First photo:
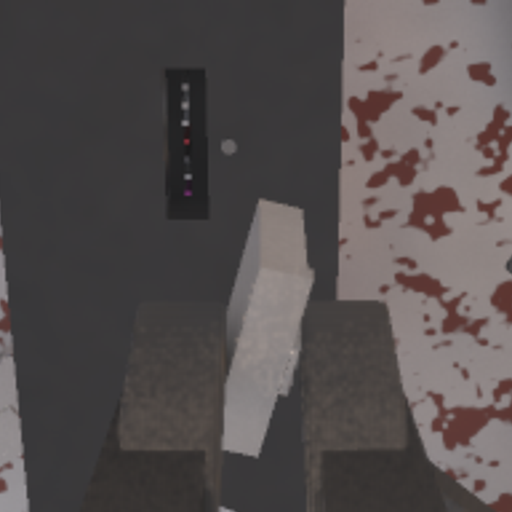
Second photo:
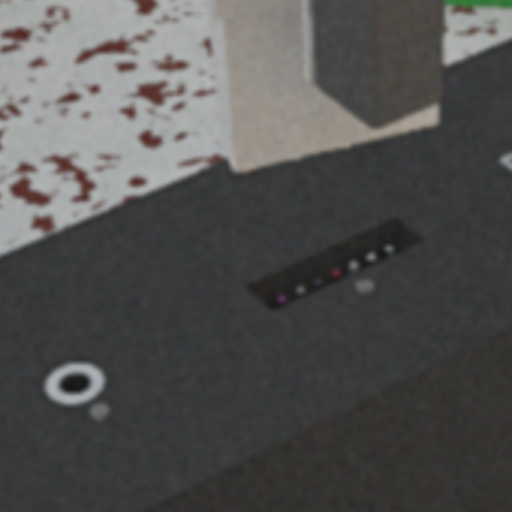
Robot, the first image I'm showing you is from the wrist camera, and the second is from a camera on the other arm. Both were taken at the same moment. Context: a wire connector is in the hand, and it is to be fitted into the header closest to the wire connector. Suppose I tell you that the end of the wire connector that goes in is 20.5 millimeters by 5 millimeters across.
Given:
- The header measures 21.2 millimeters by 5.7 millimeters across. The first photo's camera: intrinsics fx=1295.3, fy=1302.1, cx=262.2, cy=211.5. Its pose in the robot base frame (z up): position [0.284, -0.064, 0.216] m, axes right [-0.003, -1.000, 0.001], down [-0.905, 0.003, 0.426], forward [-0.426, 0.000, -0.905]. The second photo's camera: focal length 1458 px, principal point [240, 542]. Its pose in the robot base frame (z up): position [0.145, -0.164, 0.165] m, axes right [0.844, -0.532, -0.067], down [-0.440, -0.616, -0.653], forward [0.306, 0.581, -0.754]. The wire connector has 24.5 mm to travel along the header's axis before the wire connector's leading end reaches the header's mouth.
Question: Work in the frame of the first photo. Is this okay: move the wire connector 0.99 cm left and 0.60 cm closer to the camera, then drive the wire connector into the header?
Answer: No. Roll the wire connector 15 degrees counterclockwise, as seen from its rear end. Then make that move, and guide it straight in.
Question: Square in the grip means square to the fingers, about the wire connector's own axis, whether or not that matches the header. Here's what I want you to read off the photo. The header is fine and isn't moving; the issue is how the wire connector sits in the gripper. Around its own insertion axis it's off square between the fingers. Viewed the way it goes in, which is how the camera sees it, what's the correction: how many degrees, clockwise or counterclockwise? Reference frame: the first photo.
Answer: 15 degrees counterclockwise
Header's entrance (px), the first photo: [185, 145]
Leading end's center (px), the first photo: [257, 281]
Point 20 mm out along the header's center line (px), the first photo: [176, 211]
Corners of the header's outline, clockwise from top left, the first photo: [161, 68], [205, 68], [209, 219], [166, 219]
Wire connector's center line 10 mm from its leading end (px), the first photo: [258, 325]
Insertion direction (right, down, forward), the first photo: [0.00, -0.43, 0.90]
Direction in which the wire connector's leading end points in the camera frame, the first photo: [-0.01, -0.43, 0.90]
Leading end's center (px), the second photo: [328, 136]
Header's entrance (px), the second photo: [336, 262]
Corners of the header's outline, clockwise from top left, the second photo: [244, 285], [396, 216], [425, 240], [271, 312]
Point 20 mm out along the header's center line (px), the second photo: [332, 109]
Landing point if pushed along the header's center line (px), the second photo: [333, 329]
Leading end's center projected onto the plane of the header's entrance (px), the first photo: [258, 193]
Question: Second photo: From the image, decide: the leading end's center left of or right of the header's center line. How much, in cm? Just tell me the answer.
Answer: 0.04 cm left
